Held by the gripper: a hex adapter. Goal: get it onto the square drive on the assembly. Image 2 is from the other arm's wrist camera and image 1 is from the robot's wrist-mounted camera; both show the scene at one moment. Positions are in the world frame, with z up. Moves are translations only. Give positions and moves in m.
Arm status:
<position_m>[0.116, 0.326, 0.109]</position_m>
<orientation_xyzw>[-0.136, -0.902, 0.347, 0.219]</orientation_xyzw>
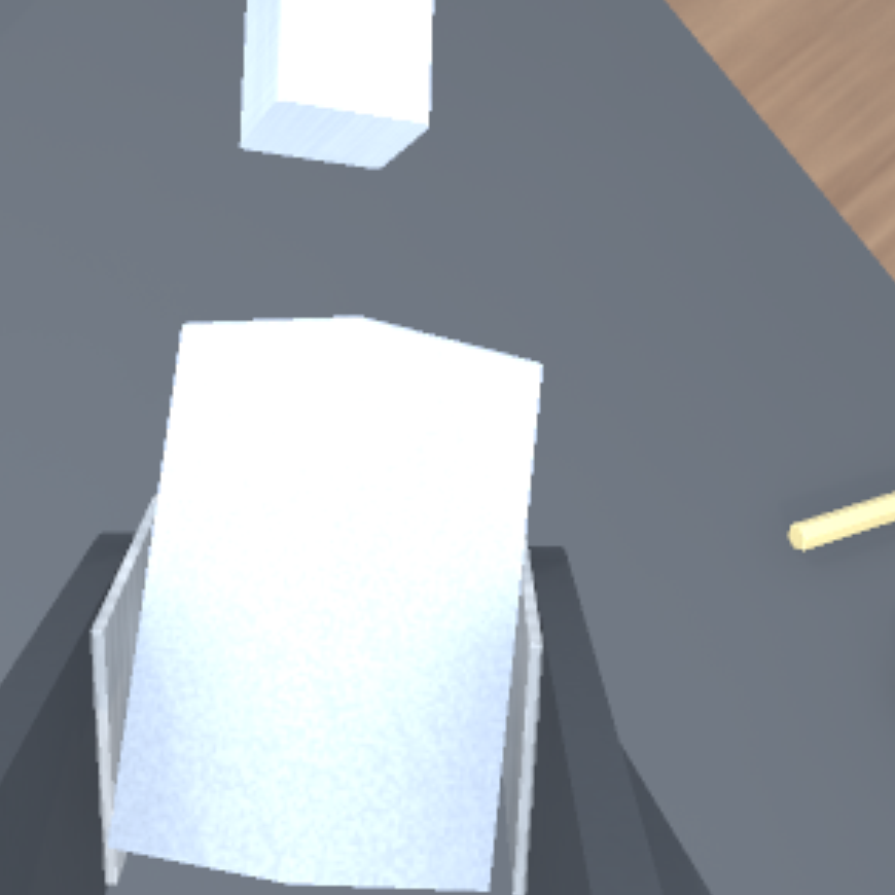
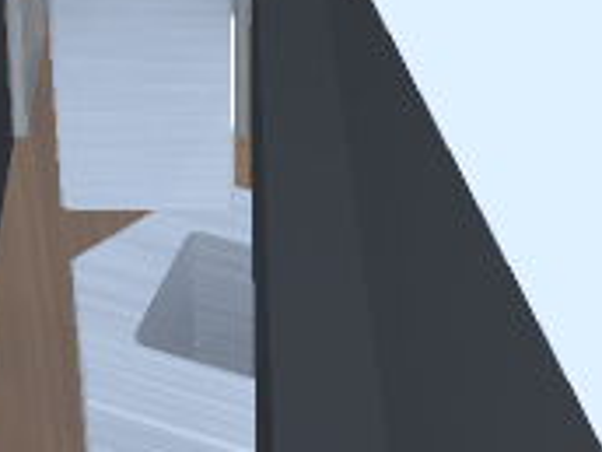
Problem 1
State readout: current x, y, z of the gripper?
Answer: [0.116, 0.326, 0.109]
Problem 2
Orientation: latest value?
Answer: [-0.136, -0.902, 0.347, 0.219]
